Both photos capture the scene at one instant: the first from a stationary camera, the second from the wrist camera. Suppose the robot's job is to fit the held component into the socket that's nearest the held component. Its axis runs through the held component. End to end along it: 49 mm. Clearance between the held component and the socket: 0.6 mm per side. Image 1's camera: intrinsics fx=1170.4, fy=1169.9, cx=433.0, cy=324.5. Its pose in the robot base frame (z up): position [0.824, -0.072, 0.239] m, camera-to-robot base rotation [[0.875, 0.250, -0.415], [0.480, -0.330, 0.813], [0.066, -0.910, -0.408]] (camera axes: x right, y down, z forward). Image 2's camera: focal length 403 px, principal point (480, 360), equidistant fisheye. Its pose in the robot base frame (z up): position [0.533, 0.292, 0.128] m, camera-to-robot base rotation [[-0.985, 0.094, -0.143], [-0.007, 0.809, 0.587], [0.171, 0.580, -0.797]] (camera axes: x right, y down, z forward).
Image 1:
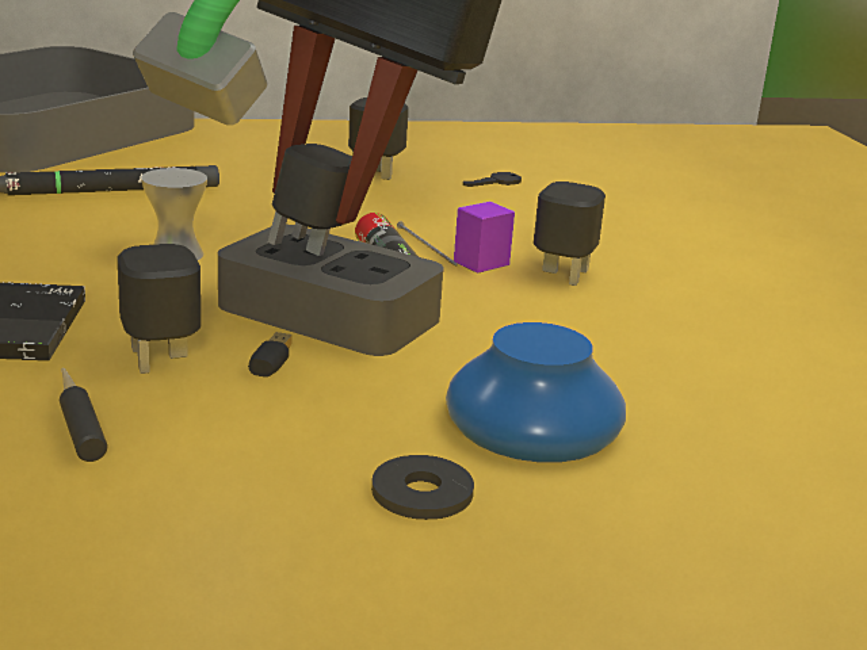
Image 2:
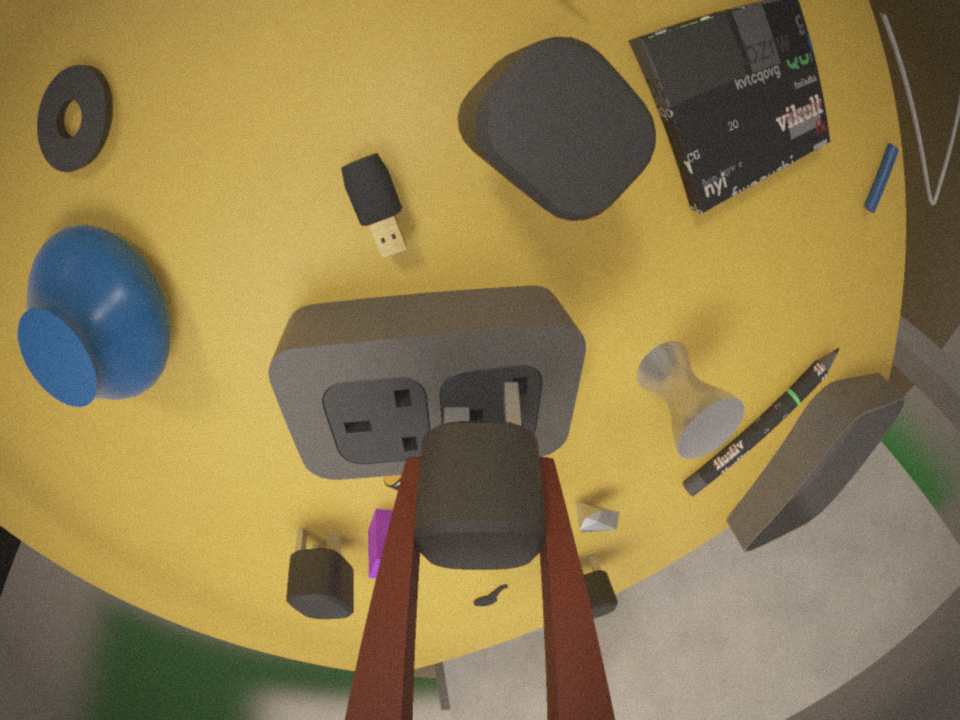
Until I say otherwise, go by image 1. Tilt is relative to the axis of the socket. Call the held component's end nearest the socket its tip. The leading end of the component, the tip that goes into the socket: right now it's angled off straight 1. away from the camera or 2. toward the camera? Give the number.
2

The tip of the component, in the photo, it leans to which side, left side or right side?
left

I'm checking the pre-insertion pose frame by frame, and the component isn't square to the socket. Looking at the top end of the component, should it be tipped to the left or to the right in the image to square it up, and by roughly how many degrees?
To the left, about 12.9°

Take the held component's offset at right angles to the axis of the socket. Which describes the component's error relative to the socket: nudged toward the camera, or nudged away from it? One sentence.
It's nudged toward the camera.

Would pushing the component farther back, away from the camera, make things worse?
No

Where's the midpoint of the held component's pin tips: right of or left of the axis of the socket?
right
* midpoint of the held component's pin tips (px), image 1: (301, 247)
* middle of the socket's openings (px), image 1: (300, 249)
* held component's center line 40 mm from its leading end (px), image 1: (322, 172)
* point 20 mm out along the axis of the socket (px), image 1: (301, 211)
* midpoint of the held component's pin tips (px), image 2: (480, 410)
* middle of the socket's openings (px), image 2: (491, 413)
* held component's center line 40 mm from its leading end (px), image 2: (480, 523)
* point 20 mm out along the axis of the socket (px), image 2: (503, 456)
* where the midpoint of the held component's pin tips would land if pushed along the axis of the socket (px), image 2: (478, 403)
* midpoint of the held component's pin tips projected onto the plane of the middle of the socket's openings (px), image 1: (301, 254)

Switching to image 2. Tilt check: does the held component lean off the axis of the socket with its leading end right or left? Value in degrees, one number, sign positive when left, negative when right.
-11.3
